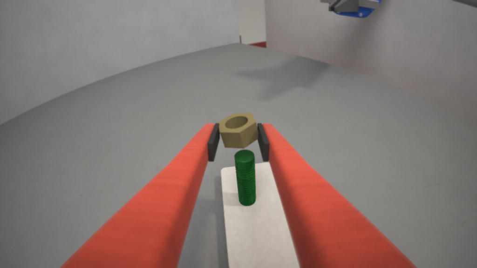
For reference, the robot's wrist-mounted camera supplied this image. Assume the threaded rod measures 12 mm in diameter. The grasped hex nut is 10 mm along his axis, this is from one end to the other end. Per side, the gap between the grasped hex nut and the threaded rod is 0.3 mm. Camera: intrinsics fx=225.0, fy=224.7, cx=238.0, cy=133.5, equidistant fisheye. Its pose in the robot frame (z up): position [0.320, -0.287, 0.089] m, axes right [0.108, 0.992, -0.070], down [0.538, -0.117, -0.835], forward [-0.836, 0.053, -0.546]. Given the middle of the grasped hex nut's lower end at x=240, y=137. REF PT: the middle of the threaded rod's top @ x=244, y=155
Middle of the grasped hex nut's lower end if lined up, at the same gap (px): x=243, y=139
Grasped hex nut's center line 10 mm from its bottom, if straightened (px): x=239, y=122

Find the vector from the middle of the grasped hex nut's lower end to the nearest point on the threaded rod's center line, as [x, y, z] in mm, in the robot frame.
[2.0, 1.2, 0.0]
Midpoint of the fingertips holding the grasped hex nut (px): x=238, y=130

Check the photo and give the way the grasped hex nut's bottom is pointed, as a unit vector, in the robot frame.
[0.03, 0.16, -0.99]

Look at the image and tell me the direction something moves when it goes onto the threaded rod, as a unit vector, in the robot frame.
[0.00, 0.00, -1.00]
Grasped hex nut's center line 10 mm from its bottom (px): x=236, y=122
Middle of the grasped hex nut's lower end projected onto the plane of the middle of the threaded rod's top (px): x=241, y=153

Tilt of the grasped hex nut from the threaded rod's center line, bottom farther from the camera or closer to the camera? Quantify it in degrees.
Closer, 1°
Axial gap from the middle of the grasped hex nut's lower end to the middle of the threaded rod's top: 11.0 mm
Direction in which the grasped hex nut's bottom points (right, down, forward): [0.23, 0.82, 0.53]
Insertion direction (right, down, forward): [0.07, 0.83, 0.55]
